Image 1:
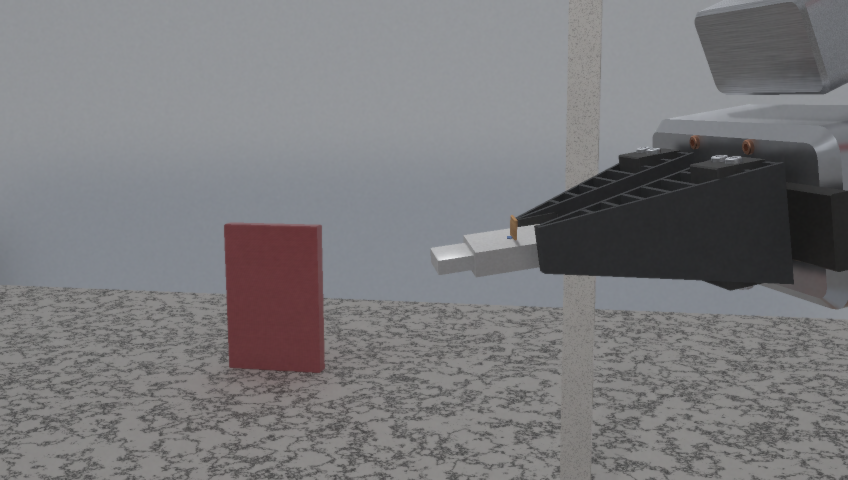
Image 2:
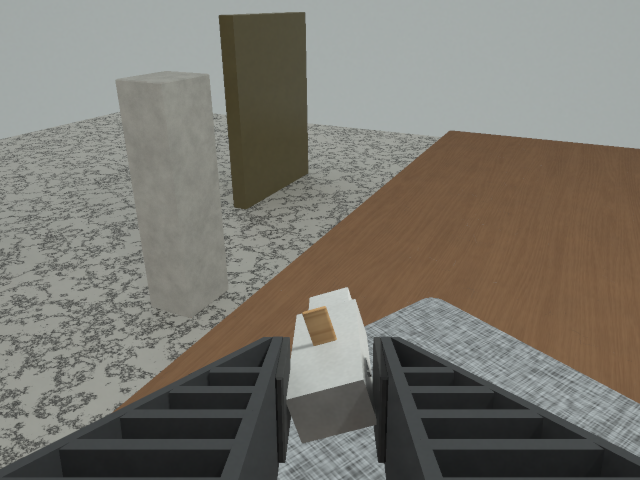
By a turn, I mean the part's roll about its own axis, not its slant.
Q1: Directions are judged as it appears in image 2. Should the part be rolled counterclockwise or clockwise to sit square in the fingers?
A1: clockwise
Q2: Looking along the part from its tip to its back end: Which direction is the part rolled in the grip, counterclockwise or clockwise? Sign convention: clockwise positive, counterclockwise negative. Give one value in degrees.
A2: +17
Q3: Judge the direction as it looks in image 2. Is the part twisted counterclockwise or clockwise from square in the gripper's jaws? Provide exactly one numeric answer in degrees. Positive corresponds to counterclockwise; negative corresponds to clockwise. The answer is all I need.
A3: +17
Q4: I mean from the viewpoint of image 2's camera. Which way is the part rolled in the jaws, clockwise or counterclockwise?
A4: counterclockwise
